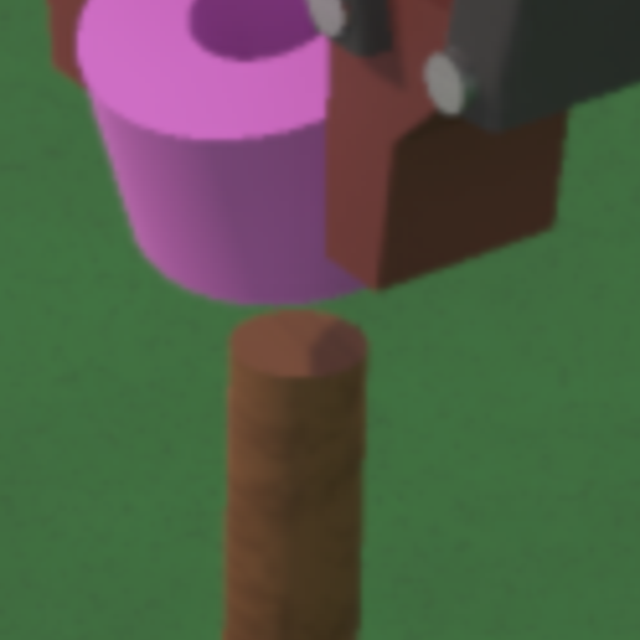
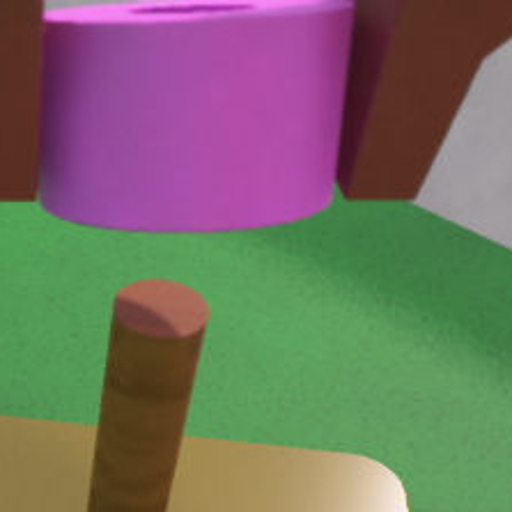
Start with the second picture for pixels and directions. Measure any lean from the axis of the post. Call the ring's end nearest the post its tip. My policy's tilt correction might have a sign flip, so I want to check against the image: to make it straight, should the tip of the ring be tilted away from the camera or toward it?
The tip should be tilted away from the camera.

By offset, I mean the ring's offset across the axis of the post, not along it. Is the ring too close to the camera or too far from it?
Too close

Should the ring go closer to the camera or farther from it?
Farther

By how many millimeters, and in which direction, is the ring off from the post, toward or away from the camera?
1 mm toward the camera

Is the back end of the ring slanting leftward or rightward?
It slants leftward.

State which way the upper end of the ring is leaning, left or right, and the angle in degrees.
Left, 7.3 degrees

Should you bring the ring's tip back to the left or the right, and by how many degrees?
The left, 7.3°
